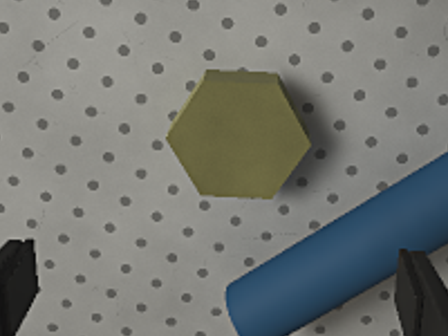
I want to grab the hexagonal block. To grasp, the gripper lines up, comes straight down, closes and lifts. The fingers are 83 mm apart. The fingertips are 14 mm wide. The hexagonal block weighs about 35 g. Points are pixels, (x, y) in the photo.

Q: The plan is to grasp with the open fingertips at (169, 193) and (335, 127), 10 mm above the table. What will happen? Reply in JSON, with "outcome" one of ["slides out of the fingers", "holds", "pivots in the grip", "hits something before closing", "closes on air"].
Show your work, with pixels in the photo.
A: Way in: clear.
The fingers overlap it by 4 mm from their tips.
Width at the pads: 56 mm
Once gripped, the pads press on it head-on.
Weight: about 35 g
Center of mass: (239, 134), 13 mm horizontally from the middle of where it's gripped
The pads can hold that.
Answer: {"outcome": "holds"}
